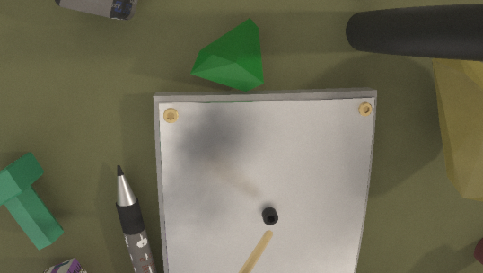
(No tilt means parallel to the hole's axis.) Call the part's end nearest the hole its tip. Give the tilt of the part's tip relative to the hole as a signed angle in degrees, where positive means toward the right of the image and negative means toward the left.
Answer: +22°

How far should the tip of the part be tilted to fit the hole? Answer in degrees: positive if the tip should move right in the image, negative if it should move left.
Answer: -22°

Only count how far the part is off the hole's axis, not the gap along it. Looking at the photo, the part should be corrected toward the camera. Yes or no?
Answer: No

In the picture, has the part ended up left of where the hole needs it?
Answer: Yes

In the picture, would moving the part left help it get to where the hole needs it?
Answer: No

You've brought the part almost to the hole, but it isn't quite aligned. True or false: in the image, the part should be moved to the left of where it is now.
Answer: False

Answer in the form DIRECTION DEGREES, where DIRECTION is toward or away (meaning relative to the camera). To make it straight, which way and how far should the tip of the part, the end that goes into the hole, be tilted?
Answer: toward 12

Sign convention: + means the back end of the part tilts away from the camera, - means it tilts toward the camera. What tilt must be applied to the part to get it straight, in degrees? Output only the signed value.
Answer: +12
